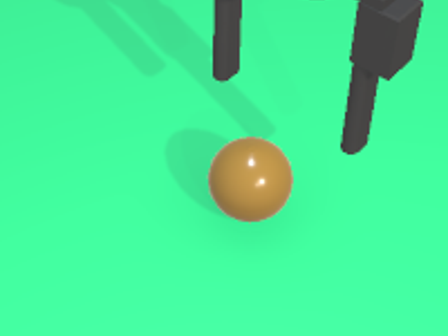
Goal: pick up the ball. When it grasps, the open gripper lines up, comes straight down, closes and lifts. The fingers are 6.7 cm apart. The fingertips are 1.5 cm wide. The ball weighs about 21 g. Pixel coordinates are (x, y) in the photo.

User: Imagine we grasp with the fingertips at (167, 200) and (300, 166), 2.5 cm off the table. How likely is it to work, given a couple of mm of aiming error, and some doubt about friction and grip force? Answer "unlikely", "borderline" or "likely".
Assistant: likely
